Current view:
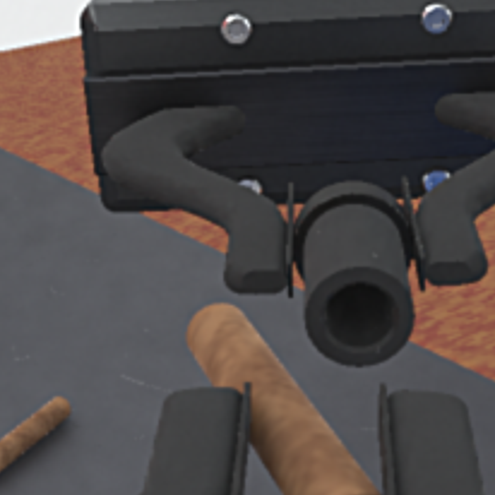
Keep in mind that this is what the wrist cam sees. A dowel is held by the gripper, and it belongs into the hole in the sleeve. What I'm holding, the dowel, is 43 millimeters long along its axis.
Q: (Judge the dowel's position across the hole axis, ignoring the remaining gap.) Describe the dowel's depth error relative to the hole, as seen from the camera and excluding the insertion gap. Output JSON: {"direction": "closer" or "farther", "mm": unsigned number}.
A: {"direction": "farther", "mm": 1.2}

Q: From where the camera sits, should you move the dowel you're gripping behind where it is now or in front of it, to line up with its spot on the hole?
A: In front

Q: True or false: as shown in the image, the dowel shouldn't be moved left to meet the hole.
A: True

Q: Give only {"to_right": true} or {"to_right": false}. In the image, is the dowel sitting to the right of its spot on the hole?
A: {"to_right": false}

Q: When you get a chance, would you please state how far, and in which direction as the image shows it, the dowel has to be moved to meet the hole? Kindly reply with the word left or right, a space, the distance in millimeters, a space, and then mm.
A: right 16.5 mm

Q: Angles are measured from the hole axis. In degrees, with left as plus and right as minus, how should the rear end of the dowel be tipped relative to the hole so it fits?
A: +20°

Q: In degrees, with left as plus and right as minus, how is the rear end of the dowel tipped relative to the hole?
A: -20°

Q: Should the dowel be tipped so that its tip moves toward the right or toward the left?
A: Its tip should move toward the right.
